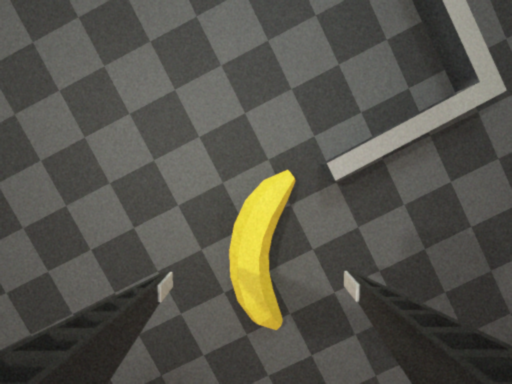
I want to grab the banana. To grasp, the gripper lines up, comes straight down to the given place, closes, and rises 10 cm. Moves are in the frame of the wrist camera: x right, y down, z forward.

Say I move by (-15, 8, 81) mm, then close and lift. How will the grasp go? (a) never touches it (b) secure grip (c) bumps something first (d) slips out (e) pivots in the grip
b

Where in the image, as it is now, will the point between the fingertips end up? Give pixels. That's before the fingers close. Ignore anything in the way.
(240, 254)

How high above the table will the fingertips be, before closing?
9 mm
